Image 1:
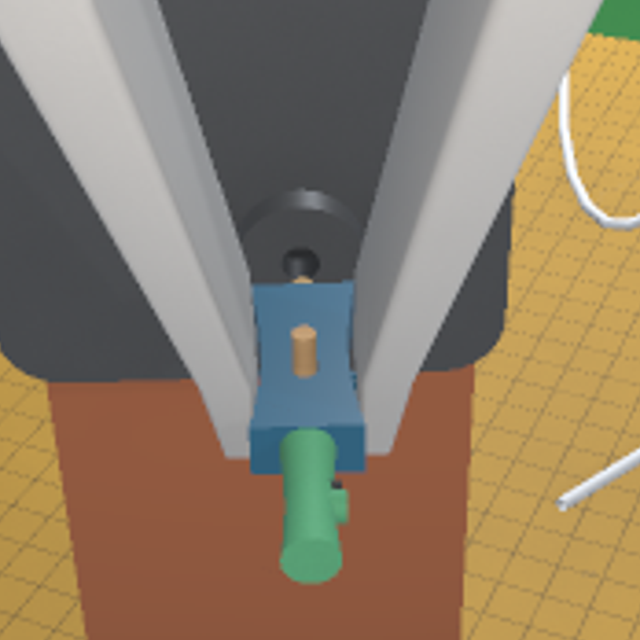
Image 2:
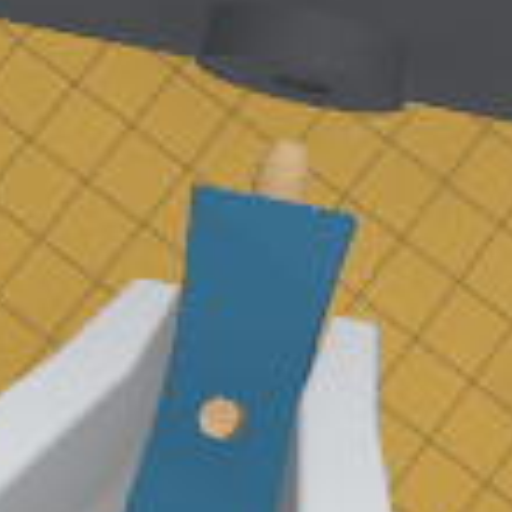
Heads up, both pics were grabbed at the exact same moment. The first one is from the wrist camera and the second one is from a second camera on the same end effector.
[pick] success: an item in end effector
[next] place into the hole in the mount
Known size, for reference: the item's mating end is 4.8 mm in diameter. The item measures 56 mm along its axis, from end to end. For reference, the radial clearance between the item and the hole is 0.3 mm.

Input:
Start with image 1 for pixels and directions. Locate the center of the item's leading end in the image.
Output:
[302, 284]
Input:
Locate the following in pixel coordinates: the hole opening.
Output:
[300, 264]
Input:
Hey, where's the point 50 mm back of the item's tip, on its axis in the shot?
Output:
[310, 524]
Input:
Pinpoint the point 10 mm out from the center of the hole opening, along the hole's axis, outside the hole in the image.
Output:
[301, 303]
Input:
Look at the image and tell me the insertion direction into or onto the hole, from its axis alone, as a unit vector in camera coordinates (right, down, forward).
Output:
[-0.01, -0.62, 0.78]
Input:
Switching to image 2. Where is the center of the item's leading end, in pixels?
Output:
[289, 143]
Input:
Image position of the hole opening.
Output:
[300, 85]
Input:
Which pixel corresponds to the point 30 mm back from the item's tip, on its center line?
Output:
[213, 489]
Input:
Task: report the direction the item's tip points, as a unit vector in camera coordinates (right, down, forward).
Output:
[0.18, -0.96, 0.20]
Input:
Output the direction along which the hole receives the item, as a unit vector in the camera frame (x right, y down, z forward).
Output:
[0.18, -0.96, 0.20]
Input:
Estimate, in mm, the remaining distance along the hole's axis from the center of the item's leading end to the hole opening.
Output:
5.2 mm
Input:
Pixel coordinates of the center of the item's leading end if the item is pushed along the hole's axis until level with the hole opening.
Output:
[302, 86]
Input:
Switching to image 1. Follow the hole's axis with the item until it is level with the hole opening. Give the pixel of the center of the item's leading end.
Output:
[301, 264]
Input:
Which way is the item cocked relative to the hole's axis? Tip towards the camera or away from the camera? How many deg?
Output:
0.0°
